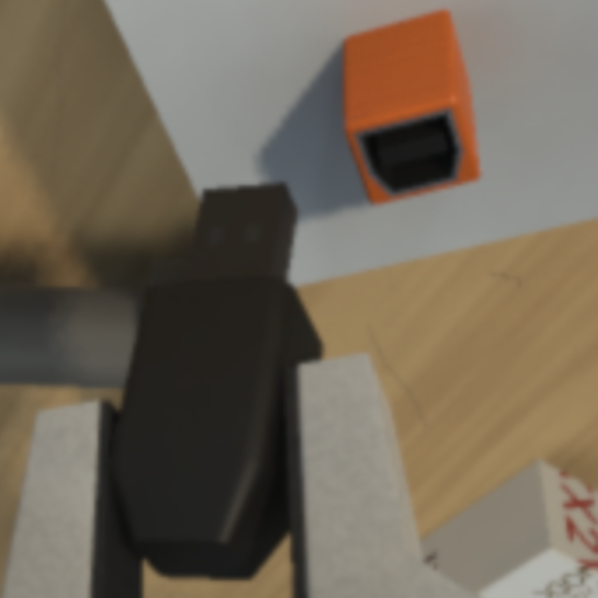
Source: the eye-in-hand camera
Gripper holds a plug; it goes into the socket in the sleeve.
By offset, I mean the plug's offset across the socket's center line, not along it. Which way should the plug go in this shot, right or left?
It should go right.
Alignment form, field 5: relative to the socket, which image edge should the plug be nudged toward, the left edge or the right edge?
Right edge
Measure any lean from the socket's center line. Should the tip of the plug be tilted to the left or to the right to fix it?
The tip should be tilted to the left.
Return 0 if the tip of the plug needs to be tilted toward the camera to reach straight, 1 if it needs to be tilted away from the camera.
1
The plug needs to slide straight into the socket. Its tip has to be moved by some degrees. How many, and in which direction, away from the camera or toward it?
13 degrees, away from the camera.
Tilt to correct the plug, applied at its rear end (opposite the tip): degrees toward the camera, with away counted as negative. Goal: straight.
13°
